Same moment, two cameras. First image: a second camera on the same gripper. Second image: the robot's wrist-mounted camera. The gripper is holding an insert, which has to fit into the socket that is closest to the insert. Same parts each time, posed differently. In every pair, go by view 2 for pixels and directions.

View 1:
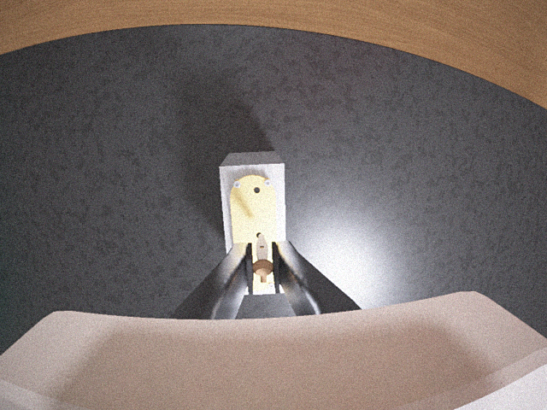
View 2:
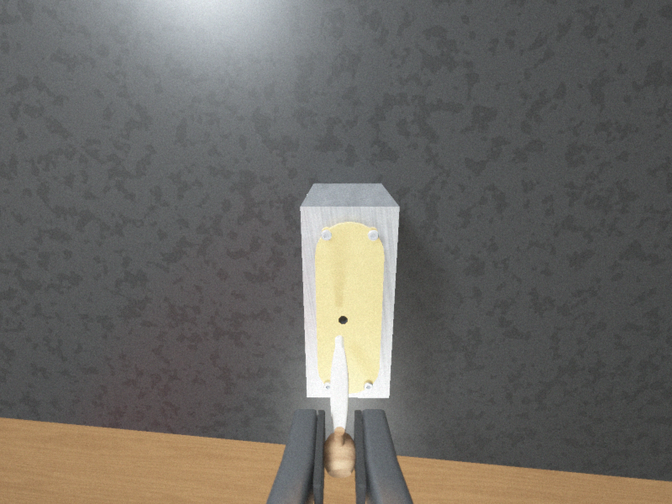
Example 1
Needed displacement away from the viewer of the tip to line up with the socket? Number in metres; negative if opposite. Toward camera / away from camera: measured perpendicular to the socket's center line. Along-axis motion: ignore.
-0.0037
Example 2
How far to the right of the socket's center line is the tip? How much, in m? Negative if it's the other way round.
-0.0016
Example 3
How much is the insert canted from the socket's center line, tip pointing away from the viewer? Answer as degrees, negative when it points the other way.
-7.4
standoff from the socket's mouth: 0.0112 m

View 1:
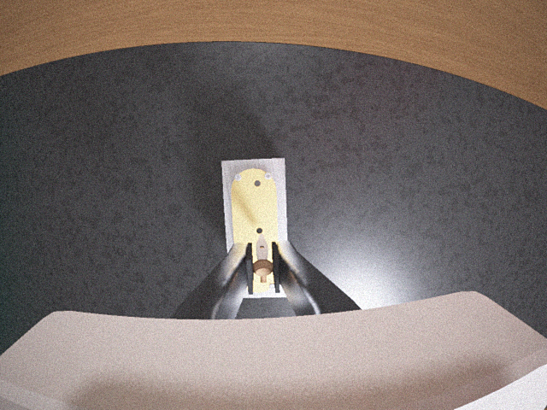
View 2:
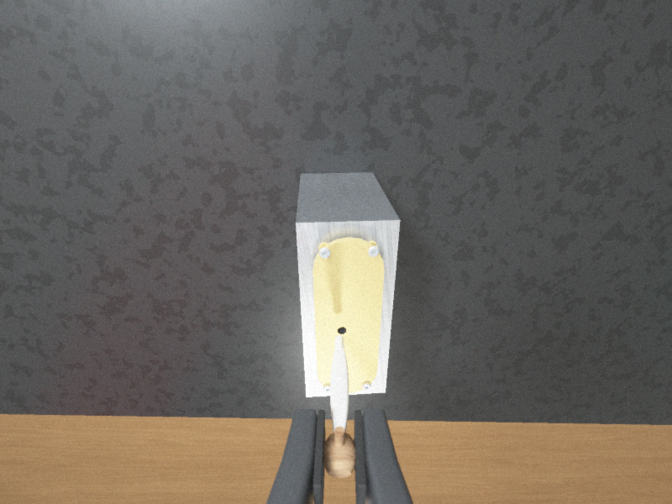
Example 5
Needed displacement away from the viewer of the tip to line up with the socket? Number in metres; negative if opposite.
0.0023
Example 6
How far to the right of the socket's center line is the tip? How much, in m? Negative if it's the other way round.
-0.0016
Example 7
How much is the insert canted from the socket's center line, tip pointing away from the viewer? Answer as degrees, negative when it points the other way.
1.9
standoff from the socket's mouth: 0.0085 m

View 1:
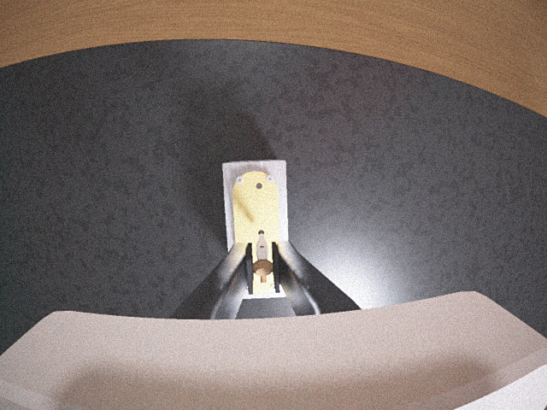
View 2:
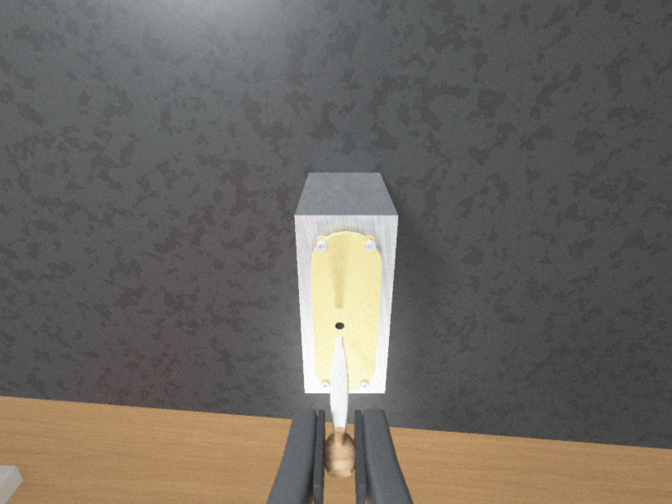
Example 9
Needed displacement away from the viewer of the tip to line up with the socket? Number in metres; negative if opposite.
0.0000
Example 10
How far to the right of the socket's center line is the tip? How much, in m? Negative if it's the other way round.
0.0000
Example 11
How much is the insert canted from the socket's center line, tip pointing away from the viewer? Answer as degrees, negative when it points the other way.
0.0
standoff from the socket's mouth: 0.0099 m

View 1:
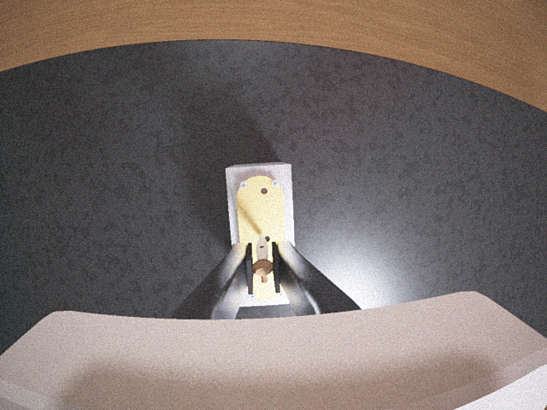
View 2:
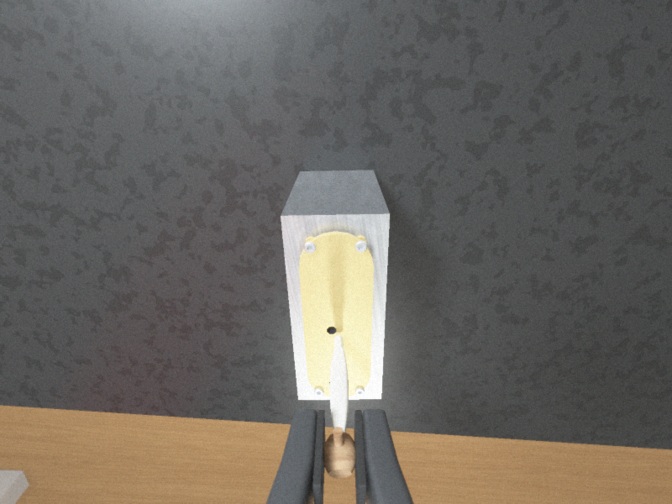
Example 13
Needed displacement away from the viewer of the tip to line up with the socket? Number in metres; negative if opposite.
-0.0024
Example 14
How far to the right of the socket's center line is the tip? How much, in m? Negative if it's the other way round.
0.0034
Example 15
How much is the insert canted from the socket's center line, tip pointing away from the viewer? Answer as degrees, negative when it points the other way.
-0.4
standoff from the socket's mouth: 0.0028 m
